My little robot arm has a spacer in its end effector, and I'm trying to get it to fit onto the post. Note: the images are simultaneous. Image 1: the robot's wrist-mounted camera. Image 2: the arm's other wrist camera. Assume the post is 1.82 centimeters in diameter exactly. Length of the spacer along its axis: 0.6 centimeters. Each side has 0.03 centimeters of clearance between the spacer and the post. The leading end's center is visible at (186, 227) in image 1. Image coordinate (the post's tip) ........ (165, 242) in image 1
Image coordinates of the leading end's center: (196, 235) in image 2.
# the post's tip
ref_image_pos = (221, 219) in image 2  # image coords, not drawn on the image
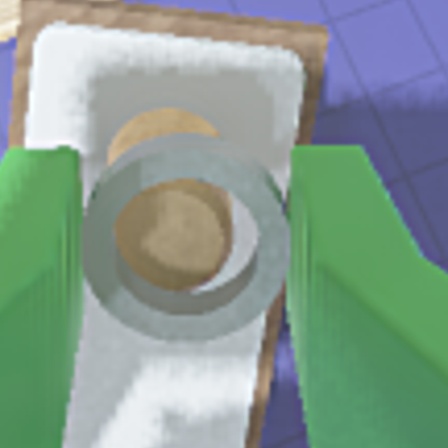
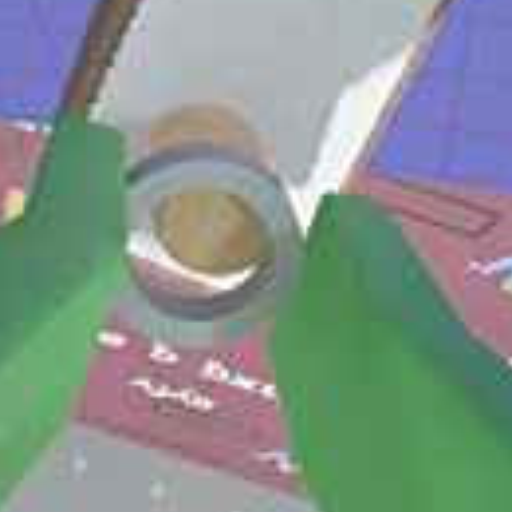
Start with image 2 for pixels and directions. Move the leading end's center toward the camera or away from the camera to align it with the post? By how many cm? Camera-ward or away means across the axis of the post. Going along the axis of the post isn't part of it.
toward, 0.08 cm
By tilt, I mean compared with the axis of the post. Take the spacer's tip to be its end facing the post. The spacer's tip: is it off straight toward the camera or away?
Toward, by 4°.
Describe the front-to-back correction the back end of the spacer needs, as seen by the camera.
Leaning toward the camera
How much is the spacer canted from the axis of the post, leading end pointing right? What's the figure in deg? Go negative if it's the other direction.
0
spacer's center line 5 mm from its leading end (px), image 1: (185, 245)
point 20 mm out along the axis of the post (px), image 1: (162, 330)
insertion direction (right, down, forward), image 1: [-0.03, -0.31, 0.95]
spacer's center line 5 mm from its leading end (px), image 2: (200, 253)
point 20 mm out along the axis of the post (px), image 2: (241, 287)
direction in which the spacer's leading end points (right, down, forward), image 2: [-0.04, -0.35, 0.94]
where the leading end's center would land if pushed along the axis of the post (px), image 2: (195, 232)
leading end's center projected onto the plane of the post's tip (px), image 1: (186, 223)
